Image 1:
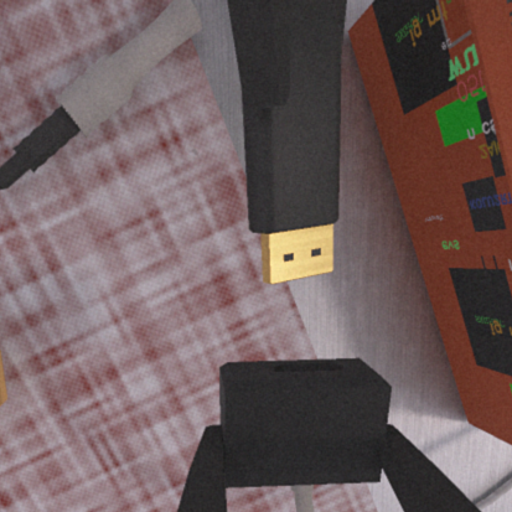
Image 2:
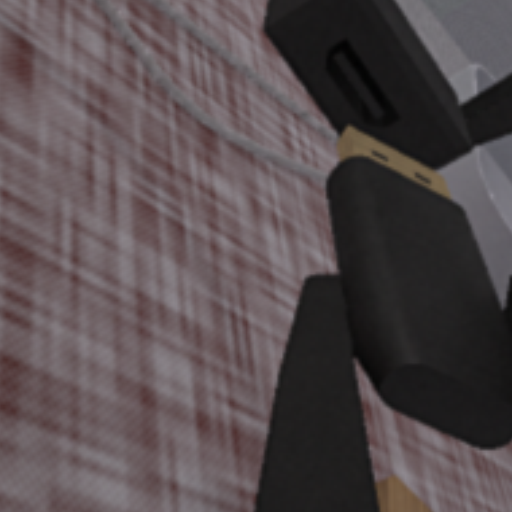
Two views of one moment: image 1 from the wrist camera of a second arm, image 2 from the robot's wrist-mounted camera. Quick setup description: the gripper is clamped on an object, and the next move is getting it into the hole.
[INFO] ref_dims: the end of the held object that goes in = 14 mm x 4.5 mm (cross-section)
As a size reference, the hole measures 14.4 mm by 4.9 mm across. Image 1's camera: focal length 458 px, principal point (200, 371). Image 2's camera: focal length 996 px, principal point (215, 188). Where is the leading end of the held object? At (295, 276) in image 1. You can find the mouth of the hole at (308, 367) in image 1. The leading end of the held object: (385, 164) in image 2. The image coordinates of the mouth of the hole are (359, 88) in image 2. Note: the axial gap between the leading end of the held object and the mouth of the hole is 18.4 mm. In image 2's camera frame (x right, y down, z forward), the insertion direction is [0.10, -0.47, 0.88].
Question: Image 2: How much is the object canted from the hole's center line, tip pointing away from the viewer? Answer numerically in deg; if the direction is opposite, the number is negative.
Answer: -2

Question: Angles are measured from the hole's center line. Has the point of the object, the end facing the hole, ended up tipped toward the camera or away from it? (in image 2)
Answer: Toward the camera

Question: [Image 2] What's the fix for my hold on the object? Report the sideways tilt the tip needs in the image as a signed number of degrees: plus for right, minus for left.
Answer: 4°

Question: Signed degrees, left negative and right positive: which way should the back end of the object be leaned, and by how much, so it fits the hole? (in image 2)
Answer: -4°

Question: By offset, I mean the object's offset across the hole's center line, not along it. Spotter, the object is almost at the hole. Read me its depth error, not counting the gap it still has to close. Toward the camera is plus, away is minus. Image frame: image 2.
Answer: -3 mm

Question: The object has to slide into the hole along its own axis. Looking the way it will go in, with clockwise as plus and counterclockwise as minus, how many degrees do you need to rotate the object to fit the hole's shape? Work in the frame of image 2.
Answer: +24°

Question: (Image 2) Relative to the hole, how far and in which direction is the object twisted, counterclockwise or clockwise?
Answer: It's twisted 24° counterclockwise.

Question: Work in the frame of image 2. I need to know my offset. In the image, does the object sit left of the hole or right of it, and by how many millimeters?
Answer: Right of it, 3 mm
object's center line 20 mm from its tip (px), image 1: (293, 160)
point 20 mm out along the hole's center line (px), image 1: (314, 267)
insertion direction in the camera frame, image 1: [0.02, 0.94, 0.33]
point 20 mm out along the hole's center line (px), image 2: (363, 151)
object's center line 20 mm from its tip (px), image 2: (410, 254)
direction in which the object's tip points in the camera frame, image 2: [0.02, -0.50, 0.87]
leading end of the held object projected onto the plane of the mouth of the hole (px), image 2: (379, 105)
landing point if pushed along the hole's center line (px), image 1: (291, 369)

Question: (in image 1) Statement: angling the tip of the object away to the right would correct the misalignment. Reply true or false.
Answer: false

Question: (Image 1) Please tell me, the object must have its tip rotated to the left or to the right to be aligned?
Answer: To the left.
